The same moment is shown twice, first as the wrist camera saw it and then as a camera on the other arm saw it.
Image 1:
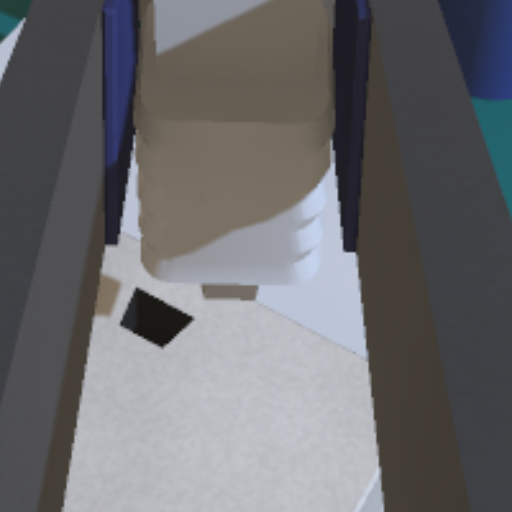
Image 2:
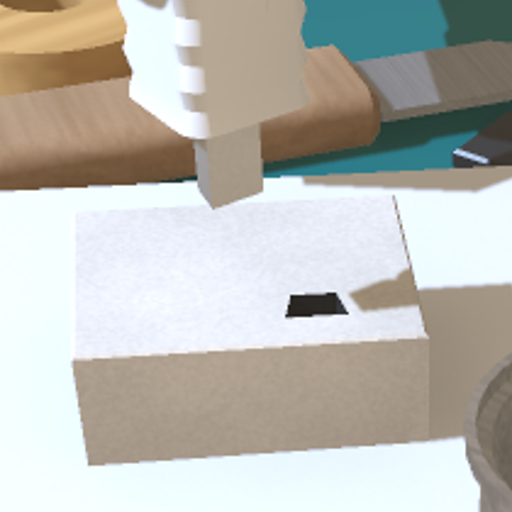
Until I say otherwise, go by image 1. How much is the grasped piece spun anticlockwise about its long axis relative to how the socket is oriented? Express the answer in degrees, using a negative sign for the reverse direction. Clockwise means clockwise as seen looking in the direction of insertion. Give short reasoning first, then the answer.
Across its tip, its midline runs from [195, 280] to [264, 282]
Matched to the socket, that would run from [200, 266] to [259, 296]
So it's rolled about 30° anticlockwise
Answer: +30
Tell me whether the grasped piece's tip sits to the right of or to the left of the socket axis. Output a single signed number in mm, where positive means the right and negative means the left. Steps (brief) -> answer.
Tip at [230, 281], socket at [153, 319]
Gap along the axis ≈ 16.4 mm
Pushed straight in, it lands at [228, 359]
Its miss has a component of 74.3 px to the right
Scale that way ≈ 8.76 px/mm
Offset = 74.3 / 8.76 = 8.5 mm
Answer: +8.5
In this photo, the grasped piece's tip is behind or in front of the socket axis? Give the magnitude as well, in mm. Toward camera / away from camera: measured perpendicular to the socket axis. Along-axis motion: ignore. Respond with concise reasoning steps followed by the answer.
Image 1: tip at [230, 281], socket at [153, 319]
Image 2: tip at [227, 193], socket at [315, 304]
Let g be the gap along the axis, d the offset away from image 1's camera, and s the offset to the right in image 1
s ≈ 8.5 mm
In image 1 it looks 3.4 mm out along the axis: 0.51 g + 0.86 d - 0.04 s = 3.4
In image 2 it looks 13.5 mm out along the axis: 0.85 g - 0.43 d - 0.32 s = 13.5
Solving: g = 16.4 mm, d = -5.4 mm
Answer: 5.4 mm in front
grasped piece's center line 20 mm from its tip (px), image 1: [232, 168]
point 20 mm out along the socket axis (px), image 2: [308, 162]
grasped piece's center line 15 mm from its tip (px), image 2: [218, 76]
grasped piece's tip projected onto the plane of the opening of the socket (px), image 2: [237, 309]
